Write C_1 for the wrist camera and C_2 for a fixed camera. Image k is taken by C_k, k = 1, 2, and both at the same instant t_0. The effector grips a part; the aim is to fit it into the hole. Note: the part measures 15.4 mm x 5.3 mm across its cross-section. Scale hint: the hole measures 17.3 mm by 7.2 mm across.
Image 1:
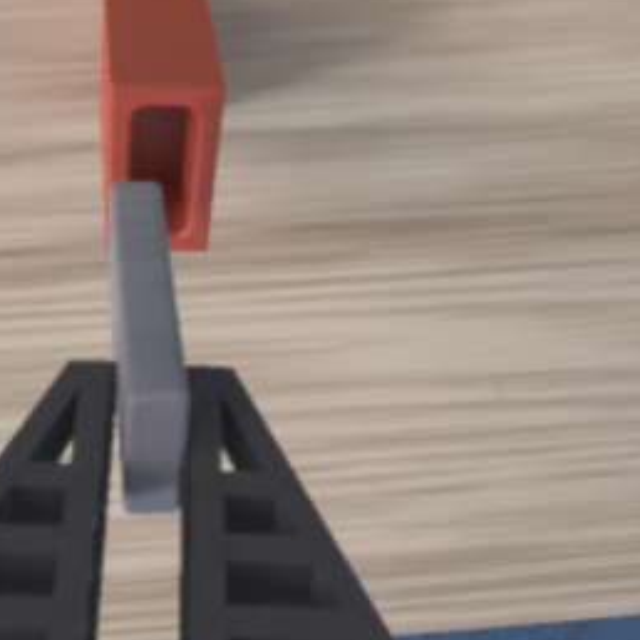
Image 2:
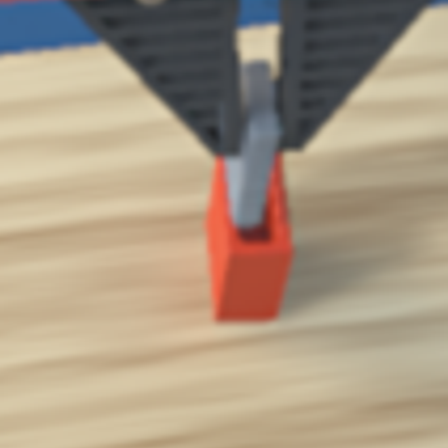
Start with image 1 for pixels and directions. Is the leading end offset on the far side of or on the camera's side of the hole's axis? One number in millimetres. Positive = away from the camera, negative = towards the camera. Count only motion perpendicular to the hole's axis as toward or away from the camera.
+2
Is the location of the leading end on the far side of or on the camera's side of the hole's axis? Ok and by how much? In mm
2 mm to the far side
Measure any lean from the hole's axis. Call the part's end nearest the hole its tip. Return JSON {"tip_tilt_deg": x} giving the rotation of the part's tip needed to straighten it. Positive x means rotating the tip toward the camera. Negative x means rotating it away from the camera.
{"tip_tilt_deg": 2}
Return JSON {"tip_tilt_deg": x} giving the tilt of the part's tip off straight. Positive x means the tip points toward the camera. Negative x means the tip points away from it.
{"tip_tilt_deg": -2}
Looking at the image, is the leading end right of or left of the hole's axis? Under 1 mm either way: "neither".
left
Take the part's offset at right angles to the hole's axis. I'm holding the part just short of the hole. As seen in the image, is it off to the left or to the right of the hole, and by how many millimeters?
To the left, 4 mm
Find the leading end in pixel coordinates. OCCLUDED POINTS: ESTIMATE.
[133, 240]
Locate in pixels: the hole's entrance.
[162, 176]
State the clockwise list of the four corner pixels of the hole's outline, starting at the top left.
[133, 107], [200, 109], [187, 237], [127, 236]
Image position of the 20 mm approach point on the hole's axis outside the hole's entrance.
[175, 295]
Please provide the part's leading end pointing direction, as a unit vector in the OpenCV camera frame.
[-0.10, -0.67, 0.73]
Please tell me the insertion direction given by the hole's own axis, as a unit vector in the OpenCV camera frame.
[-0.08, -0.70, 0.71]
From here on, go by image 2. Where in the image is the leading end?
[242, 190]
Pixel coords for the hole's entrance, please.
[255, 200]
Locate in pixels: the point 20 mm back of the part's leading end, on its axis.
[253, 131]
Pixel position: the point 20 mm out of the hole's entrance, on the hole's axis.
[266, 146]
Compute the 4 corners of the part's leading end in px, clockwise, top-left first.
[226, 157], [248, 156], [257, 223], [235, 224]
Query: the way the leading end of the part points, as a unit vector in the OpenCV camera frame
[-0.07, 0.51, 0.86]
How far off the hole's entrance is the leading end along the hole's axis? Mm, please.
9 mm
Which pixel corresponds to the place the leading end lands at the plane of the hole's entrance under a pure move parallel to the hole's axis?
[237, 212]
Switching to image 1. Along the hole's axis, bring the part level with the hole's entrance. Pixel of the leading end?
[130, 192]
